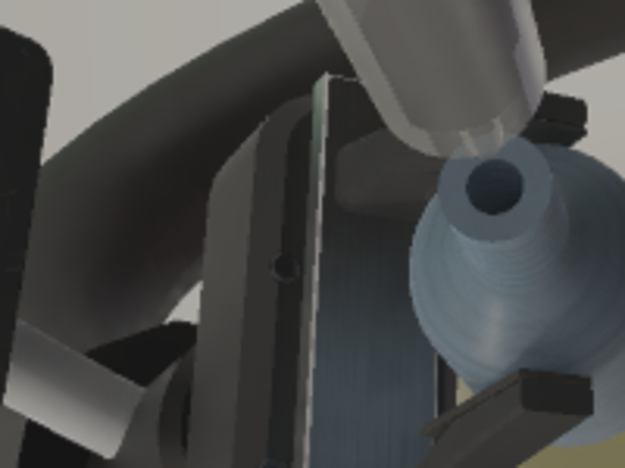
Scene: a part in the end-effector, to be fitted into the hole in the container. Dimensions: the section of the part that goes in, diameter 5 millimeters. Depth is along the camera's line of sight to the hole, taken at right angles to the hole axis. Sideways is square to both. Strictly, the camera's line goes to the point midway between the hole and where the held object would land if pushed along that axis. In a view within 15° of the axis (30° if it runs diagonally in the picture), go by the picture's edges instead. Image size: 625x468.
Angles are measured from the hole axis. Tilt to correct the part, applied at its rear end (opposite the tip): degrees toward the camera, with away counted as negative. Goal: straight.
-2°

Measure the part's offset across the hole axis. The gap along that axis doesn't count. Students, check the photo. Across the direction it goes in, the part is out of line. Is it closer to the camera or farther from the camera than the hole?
Closer

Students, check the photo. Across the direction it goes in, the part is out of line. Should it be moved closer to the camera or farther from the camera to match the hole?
Farther

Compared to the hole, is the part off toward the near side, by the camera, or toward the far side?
Toward the near side, 4 mm.

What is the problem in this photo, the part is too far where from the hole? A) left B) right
B
